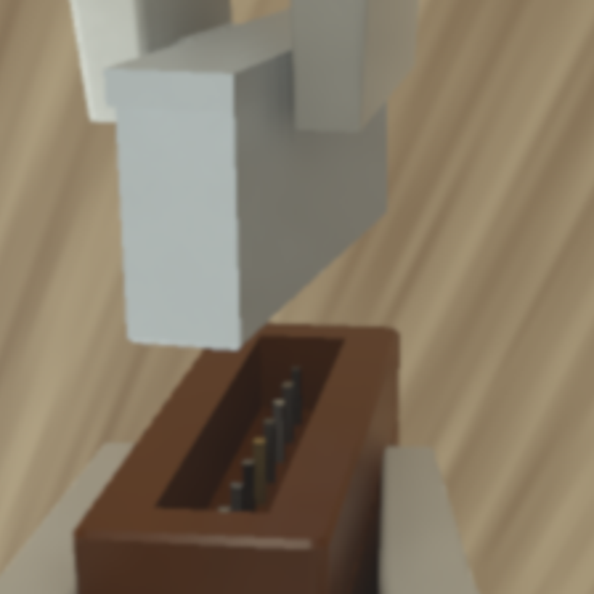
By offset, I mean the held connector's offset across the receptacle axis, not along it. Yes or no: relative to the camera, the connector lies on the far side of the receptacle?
No
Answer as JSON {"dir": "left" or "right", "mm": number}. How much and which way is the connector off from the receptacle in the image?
{"dir": "right", "mm": 1}
